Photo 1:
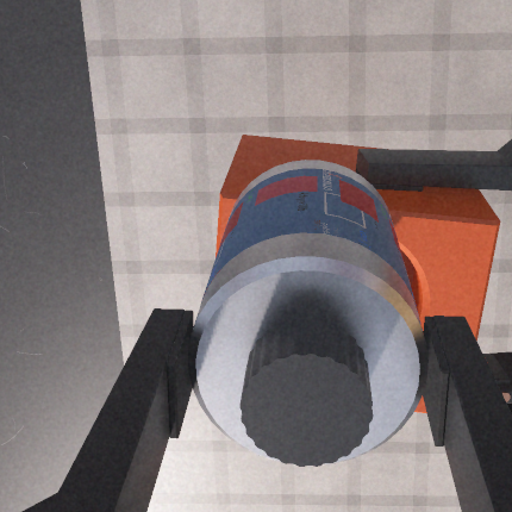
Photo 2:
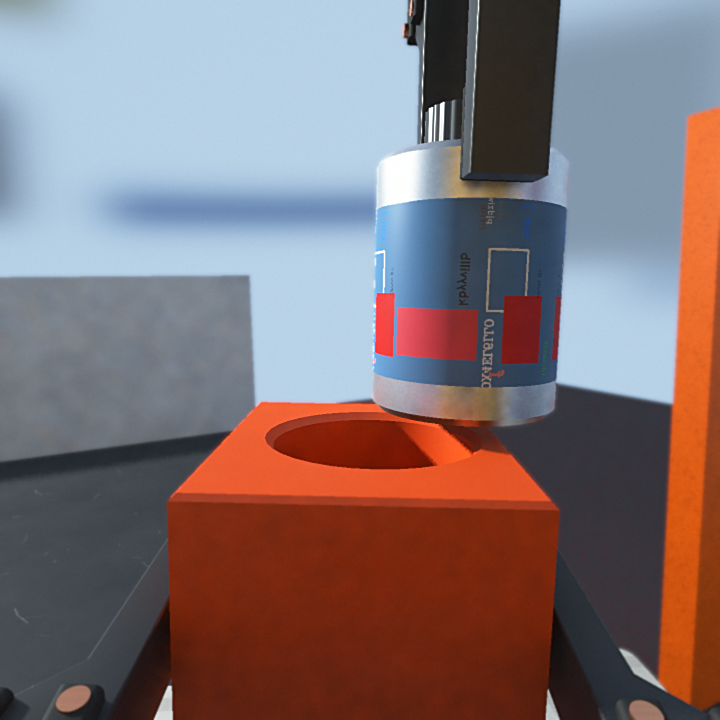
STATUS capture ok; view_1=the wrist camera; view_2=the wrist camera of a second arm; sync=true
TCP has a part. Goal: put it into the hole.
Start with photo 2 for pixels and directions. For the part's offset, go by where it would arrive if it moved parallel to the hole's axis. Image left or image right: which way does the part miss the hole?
Image right

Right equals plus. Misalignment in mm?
22.8 mm

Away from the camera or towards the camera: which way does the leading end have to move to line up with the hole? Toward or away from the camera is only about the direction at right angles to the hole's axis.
towards

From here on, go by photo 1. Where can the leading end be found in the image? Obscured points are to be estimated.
(310, 236)

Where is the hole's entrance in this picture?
(341, 304)

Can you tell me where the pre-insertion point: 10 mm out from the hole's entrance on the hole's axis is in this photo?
(343, 321)

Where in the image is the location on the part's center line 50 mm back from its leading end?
(308, 329)

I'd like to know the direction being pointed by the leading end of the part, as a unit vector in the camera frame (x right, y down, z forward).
[0.04, -0.27, 0.96]

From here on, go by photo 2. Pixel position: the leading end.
(460, 407)

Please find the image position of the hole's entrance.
(373, 435)

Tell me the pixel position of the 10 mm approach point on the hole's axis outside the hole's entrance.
(374, 396)

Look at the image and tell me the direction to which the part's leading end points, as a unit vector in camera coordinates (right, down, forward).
[-0.02, 0.99, 0.12]

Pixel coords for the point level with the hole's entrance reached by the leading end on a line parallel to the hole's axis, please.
(459, 425)

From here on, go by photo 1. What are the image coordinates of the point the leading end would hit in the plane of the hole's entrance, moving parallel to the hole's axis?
(310, 229)
